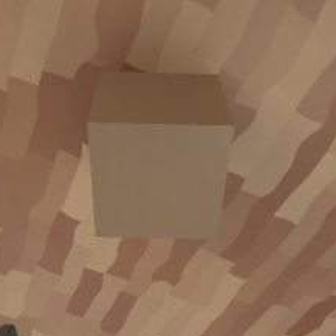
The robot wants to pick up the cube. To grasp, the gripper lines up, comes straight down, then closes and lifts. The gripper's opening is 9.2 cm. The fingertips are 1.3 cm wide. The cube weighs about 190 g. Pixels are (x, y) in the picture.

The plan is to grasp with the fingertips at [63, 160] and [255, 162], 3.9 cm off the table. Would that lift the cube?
Yes.
